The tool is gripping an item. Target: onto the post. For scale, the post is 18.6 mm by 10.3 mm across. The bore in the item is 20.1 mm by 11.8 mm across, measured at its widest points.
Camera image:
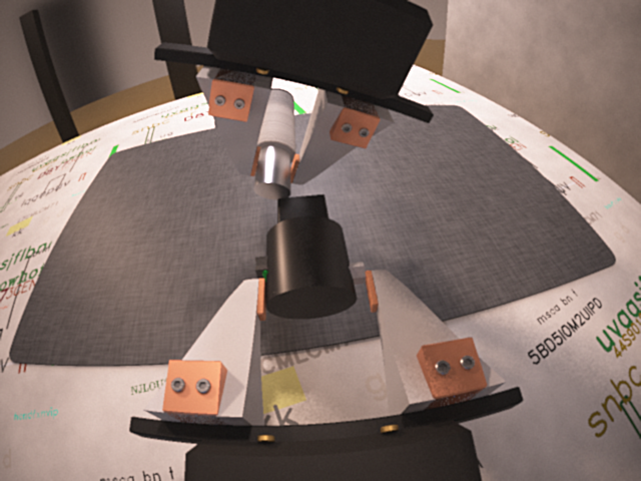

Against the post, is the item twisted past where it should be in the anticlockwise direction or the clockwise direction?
anticlockwise
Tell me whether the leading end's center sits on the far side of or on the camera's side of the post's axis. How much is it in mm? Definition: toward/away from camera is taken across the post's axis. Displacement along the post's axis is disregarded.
9 mm to the far side
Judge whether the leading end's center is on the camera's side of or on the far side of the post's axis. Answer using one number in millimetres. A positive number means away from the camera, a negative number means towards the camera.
+9
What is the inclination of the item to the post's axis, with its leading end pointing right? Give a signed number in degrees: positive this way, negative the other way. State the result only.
-1
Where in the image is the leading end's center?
[302, 207]
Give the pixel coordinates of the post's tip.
[272, 191]
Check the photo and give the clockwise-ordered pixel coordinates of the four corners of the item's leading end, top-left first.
[277, 198], [324, 193], [325, 216], [280, 220]
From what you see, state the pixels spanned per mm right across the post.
2.0
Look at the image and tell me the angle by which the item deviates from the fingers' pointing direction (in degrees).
2
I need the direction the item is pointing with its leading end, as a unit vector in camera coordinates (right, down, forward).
[-0.10, -0.73, 0.68]
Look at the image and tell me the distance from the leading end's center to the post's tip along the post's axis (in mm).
2
